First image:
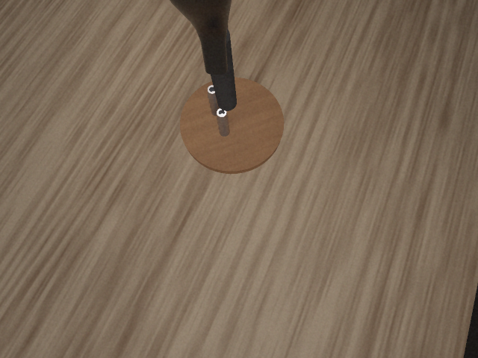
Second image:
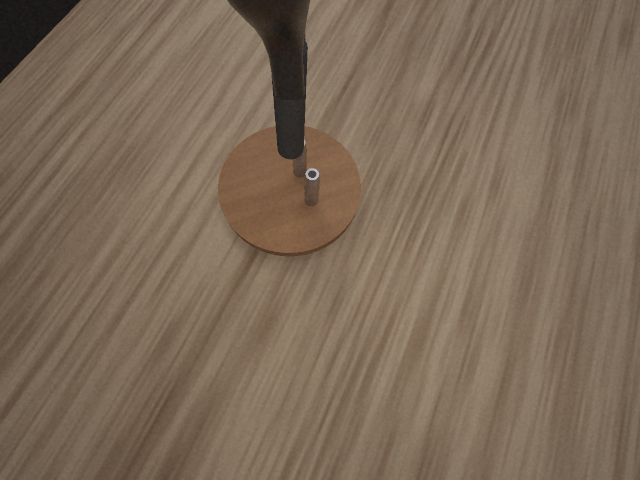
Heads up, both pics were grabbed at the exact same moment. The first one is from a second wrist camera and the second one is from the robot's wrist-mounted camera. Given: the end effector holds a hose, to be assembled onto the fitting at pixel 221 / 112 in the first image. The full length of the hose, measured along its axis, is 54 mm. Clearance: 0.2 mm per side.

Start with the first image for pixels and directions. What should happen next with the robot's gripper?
Swing the hose's rear end 2° right, pivoting on its leading end. Shift the hose 4 mm left and 5 mm to the near side. Then guide it straight on.
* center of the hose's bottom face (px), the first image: (227, 102)
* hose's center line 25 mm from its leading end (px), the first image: (223, 78)
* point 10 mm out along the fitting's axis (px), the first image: (220, 103)
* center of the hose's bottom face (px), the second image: (290, 148)
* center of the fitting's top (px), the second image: (298, 142)
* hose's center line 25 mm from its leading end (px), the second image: (289, 110)
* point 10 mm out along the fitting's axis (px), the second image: (298, 129)
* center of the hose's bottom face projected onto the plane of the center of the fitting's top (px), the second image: (290, 152)
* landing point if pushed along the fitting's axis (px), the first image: (227, 105)
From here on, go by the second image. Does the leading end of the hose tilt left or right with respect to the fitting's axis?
left
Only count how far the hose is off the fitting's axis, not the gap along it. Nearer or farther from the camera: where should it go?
farther
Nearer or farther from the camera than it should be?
nearer
